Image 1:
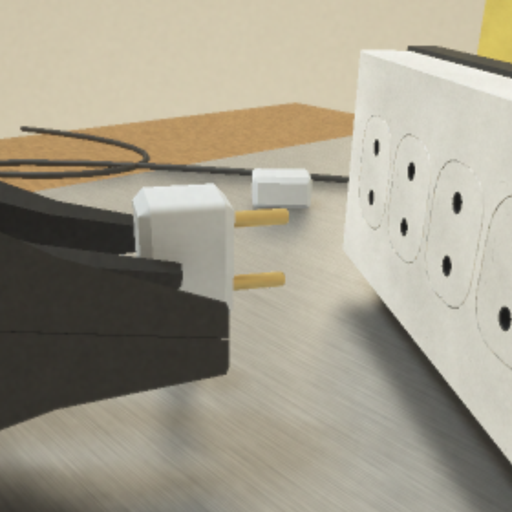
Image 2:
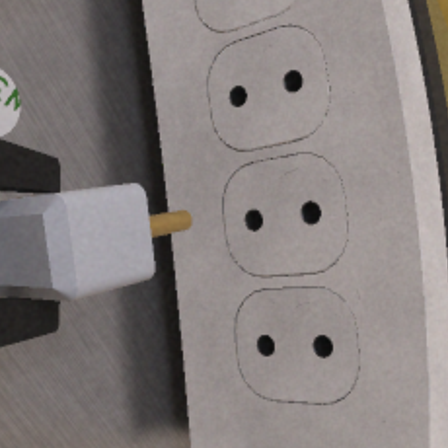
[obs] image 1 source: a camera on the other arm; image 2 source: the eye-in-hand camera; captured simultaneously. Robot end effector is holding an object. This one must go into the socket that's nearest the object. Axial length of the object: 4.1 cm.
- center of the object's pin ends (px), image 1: [285, 248]
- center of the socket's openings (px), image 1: [451, 235]
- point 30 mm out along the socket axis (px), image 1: [351, 238]
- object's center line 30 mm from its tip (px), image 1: [179, 256]
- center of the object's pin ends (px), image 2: [153, 221]
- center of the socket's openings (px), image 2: [281, 216]
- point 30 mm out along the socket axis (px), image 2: [215, 221]
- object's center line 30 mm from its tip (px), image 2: [48, 242]
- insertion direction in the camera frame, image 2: [0.76, -0.08, 0.65]
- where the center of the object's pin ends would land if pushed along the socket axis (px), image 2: [273, 214]
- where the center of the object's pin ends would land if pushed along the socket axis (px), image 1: [448, 242]
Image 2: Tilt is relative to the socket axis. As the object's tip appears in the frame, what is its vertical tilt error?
Tip tilted up
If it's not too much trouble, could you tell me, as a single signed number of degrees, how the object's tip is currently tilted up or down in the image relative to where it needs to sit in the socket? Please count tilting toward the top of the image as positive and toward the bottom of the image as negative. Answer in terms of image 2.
+5°
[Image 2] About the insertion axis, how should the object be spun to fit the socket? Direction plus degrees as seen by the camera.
CCW 4°
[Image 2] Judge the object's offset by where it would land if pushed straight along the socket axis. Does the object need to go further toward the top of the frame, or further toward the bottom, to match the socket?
Further toward the bottom
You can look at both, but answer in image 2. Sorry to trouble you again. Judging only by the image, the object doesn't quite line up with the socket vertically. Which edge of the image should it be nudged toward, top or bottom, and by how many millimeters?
Bottom, 0.8 mm
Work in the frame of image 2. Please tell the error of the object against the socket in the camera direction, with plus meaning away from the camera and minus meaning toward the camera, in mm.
+2.6 mm
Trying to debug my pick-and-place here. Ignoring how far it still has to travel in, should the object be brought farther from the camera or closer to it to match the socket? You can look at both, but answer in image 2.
Closer
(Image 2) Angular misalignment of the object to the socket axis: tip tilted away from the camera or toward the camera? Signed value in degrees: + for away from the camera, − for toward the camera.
0
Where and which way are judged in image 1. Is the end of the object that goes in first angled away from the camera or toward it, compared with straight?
away
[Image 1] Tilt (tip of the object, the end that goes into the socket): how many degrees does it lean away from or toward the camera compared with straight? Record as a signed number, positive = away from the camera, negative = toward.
5°
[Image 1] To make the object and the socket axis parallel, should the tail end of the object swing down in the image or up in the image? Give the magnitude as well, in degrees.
up, 2°
